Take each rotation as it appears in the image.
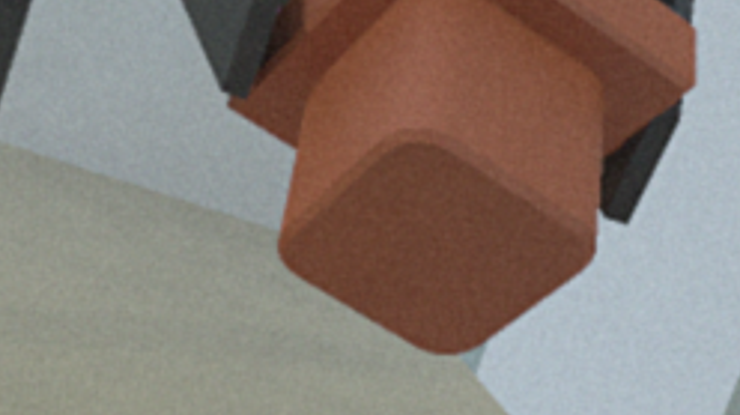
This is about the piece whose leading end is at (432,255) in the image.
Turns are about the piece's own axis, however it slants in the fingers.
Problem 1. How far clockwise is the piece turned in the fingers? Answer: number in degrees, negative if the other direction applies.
18
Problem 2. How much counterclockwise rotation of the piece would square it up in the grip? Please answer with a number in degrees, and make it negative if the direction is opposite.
18
